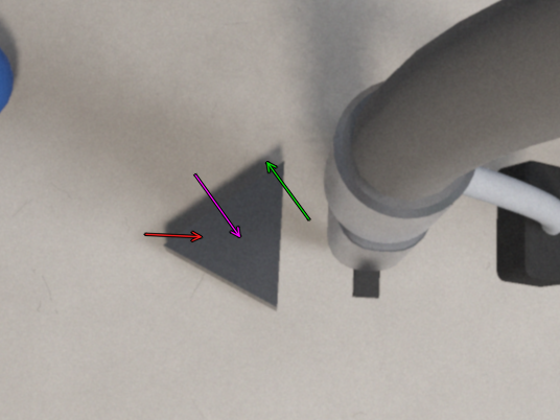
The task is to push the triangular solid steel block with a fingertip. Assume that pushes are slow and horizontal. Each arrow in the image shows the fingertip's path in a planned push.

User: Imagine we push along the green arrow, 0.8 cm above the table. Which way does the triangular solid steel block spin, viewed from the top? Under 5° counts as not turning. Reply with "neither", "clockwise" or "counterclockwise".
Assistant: counterclockwise

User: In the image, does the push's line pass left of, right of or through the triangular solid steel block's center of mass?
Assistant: Right of it

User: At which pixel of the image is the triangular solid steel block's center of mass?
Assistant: (242, 240)

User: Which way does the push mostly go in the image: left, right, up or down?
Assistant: up
